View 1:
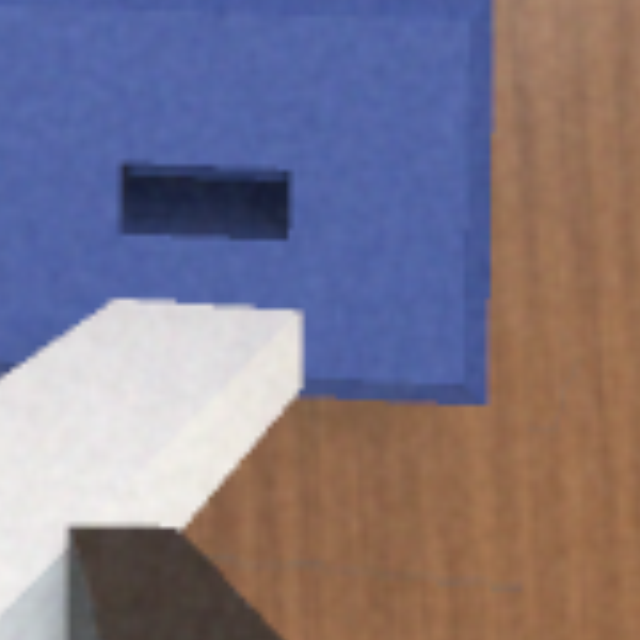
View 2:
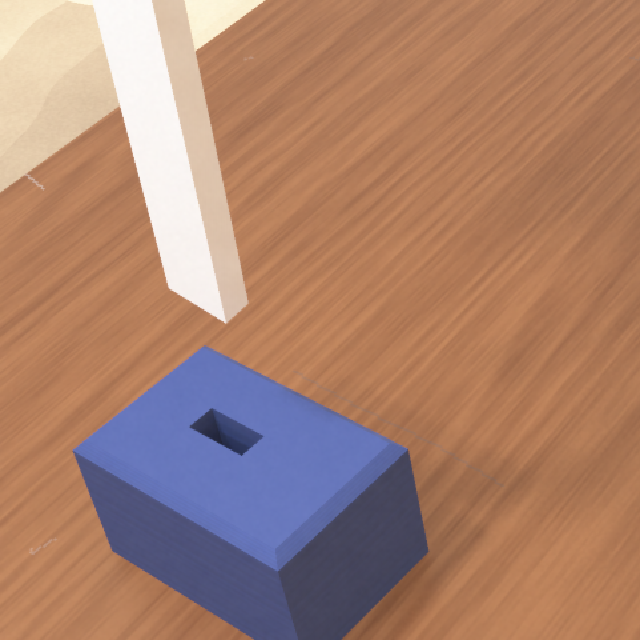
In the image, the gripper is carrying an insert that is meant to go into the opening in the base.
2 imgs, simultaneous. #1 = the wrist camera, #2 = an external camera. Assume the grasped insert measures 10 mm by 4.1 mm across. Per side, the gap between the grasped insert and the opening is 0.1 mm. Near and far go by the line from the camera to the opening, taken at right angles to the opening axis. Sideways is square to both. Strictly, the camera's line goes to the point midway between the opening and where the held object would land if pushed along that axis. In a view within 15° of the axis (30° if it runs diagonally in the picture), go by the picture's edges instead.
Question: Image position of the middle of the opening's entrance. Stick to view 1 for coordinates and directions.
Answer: x=204, y=201
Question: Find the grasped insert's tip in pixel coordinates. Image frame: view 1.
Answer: x=209, y=341
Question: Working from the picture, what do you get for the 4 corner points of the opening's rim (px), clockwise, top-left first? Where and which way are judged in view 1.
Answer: x=120, y=162, x=290, y=169, x=289, y=241, x=119, y=233
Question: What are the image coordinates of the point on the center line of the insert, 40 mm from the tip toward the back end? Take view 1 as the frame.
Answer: x=45, y=488
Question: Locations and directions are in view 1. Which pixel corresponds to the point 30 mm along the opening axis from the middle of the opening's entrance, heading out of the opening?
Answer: x=198, y=312
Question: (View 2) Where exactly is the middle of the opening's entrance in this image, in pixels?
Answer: x=226, y=431
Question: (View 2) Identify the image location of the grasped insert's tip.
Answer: x=209, y=299
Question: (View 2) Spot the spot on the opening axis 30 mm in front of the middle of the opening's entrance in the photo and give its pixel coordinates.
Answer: x=174, y=259
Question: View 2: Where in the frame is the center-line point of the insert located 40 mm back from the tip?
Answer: x=152, y=60
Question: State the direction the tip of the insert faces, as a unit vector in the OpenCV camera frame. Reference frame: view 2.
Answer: [-0.01, 0.64, 0.77]
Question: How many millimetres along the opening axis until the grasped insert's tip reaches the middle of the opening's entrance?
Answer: 20.7 mm
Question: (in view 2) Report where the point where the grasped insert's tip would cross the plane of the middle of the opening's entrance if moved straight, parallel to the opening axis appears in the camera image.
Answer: x=242, y=413
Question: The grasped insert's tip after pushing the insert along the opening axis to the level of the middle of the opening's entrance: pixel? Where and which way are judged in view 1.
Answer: x=212, y=262
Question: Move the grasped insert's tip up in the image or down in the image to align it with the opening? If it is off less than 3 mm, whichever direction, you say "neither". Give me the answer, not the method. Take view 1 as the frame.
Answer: Up
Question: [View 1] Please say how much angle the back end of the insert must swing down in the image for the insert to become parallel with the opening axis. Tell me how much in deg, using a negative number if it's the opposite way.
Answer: 4
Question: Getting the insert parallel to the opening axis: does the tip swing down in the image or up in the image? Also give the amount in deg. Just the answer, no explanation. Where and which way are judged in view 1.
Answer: Up, 4°
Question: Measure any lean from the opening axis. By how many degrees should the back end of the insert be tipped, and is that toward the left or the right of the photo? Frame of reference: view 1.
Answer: 9°, toward the right.
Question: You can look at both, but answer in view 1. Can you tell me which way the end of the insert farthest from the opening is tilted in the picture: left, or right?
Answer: Left
